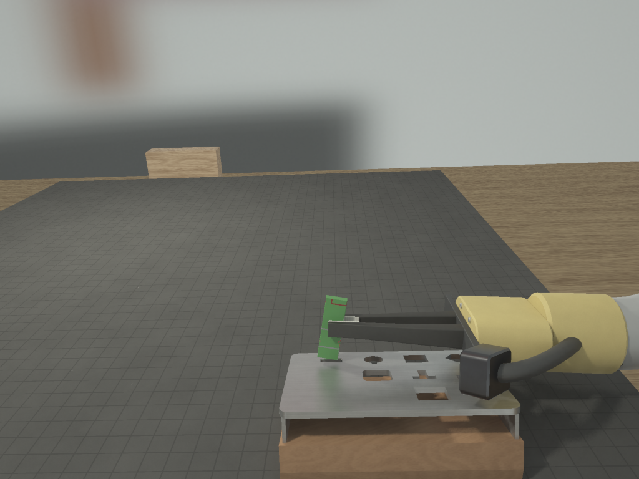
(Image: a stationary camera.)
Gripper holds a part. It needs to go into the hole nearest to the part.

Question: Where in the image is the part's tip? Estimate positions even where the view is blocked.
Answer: [327, 356]
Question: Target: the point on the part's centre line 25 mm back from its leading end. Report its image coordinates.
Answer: [331, 332]
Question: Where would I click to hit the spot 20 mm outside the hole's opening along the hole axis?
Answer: [330, 340]
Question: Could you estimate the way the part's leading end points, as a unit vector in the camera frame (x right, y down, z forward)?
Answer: [-0.14, 0.96, 0.23]
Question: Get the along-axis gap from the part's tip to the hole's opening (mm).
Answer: 6
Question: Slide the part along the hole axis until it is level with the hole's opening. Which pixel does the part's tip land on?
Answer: [327, 362]
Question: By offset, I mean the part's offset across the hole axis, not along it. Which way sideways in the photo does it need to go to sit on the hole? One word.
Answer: right
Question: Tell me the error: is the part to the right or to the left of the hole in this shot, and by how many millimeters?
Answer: To the left, 4 millimeters
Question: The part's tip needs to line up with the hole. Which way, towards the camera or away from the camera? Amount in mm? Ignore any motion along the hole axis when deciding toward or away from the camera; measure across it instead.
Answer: Hard to tell from this view: probably between 2 mm towards and 10 mm away. I'd look again from closer, or from another side.
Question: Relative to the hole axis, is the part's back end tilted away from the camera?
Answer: No
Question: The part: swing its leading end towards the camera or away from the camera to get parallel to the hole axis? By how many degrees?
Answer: 7° towards
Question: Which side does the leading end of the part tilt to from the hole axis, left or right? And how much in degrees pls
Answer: 10° left
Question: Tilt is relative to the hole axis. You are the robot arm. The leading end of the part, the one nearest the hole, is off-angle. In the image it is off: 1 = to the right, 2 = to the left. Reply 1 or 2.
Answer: 2
